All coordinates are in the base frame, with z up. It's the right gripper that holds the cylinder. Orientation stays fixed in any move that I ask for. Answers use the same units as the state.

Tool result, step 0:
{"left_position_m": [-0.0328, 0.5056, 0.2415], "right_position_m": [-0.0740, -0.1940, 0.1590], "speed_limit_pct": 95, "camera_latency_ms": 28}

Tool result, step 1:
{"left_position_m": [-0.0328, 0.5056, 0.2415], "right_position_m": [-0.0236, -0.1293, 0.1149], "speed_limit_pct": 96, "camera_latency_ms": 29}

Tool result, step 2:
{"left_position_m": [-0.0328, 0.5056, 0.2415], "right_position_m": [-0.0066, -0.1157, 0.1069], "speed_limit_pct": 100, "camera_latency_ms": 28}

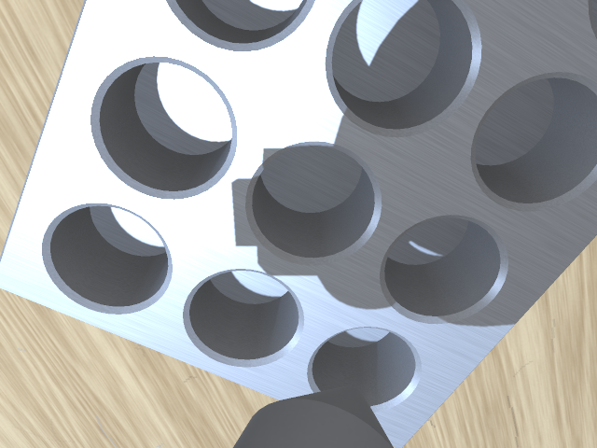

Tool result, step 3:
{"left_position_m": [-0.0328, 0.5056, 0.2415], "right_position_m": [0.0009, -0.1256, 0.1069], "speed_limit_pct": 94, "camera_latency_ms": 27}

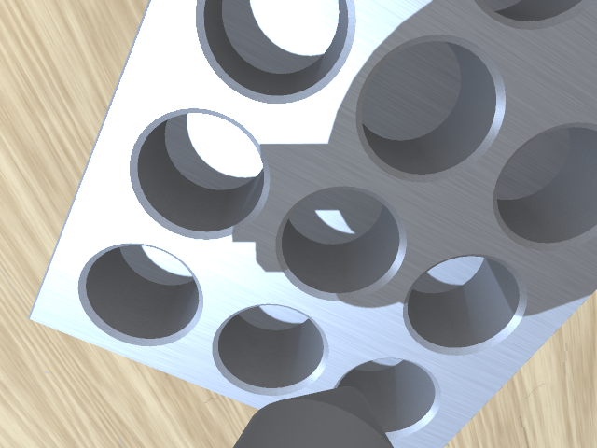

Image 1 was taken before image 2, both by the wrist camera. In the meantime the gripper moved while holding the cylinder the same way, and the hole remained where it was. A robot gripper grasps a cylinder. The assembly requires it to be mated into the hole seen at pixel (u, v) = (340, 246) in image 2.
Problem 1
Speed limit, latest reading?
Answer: 94%

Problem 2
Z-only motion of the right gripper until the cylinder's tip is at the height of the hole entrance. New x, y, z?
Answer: [0.0009, -0.1256, 0.0701]

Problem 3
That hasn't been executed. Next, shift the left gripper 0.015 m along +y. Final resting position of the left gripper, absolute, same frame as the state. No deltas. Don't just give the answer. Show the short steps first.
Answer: Now at [-0.0328, 0.5056, 0.2415]
Move by [0.0000, 0.0150, 0.0000]
x: -0.0328 + 0.0000 = -0.0328
y: 0.5056 + 0.0150 = 0.5206
z: 0.2415 + 0.0000 = 0.2415
Answer: [-0.0328, 0.5206, 0.2415]
